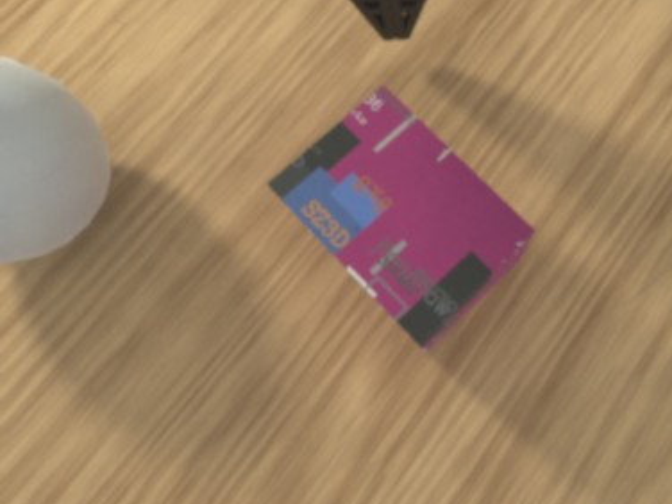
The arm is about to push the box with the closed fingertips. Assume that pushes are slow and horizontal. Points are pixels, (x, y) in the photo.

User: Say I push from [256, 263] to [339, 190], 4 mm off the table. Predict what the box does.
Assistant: It slides, and turns clockwise by about 35° (seen from above).
